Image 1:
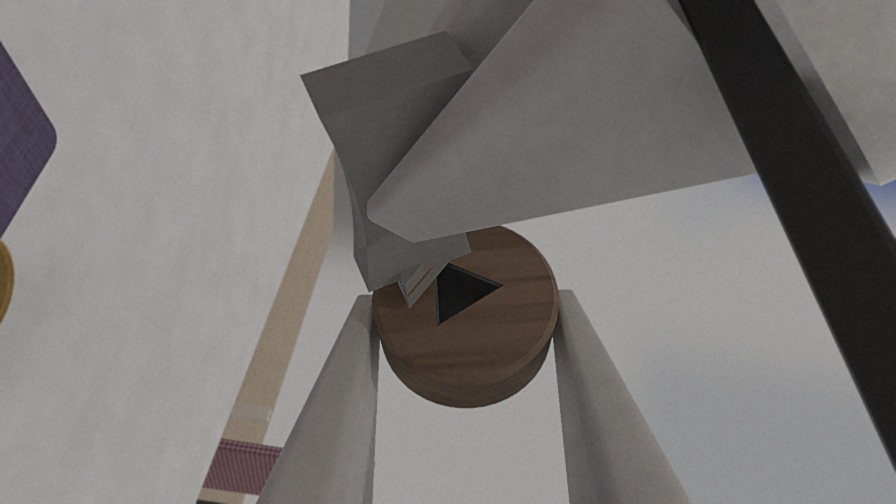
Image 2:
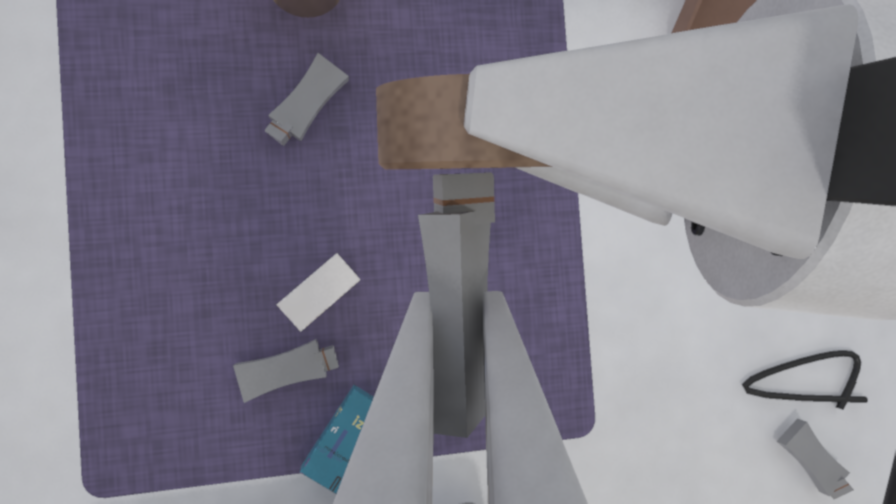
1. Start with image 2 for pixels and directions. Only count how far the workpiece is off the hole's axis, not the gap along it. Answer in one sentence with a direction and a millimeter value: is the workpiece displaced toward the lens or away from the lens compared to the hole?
It is displaced 9.0 mm away from the lens.
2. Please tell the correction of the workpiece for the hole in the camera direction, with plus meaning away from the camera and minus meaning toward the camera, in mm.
-9.0 mm
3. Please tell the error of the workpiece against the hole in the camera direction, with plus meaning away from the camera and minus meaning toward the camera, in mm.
+9.0 mm
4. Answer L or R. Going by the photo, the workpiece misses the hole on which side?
L
